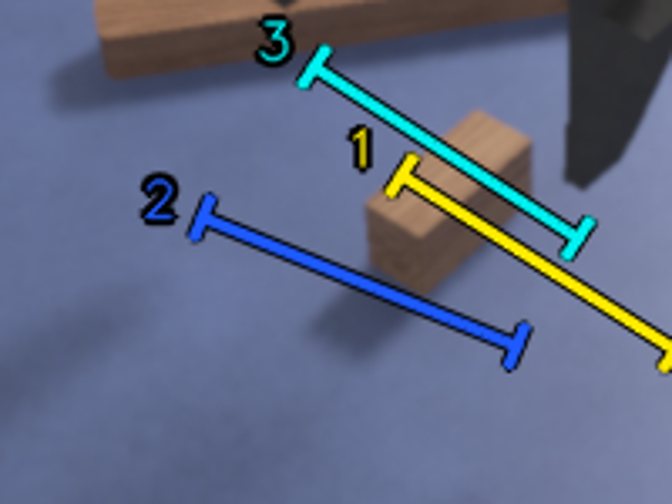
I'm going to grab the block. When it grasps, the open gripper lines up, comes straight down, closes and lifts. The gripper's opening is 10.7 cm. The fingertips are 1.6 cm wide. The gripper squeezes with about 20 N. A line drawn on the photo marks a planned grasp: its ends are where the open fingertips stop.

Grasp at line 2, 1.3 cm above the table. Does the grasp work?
No.
